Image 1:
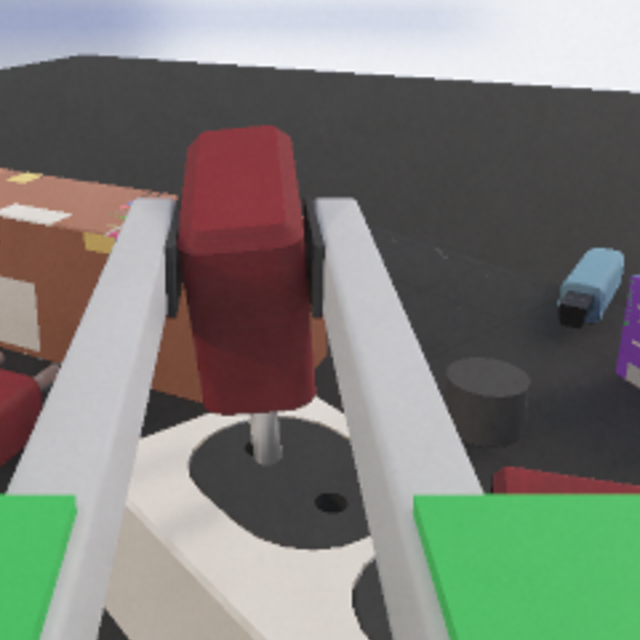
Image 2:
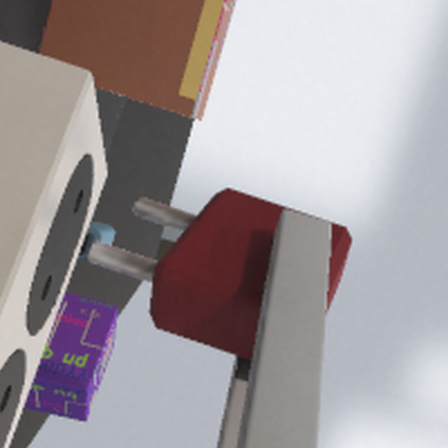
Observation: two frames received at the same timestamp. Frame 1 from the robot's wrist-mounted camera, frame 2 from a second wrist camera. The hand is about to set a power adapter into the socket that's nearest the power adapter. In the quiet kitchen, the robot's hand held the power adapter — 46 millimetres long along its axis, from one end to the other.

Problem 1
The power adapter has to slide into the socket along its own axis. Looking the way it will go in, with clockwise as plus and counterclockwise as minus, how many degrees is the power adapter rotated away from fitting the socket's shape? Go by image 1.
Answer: +36°
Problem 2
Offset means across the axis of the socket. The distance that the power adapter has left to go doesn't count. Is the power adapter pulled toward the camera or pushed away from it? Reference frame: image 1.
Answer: pushed
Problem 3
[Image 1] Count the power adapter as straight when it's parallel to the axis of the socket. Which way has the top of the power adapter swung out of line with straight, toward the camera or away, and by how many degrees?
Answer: Toward the camera, 12°
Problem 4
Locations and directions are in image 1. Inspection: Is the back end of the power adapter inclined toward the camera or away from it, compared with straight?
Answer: The back end is inclined 12° toward the camera.
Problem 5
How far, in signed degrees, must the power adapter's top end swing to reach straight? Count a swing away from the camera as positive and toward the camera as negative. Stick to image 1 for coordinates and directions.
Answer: +12°
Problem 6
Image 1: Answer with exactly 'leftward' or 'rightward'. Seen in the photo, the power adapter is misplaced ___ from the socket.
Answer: leftward
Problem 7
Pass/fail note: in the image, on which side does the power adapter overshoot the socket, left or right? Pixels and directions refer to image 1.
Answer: Left
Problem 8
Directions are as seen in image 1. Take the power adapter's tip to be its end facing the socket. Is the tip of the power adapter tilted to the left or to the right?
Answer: The tip is tilted to the right.
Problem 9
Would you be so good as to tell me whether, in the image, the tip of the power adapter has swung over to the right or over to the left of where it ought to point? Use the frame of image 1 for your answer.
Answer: It has swung 5° over to the right.
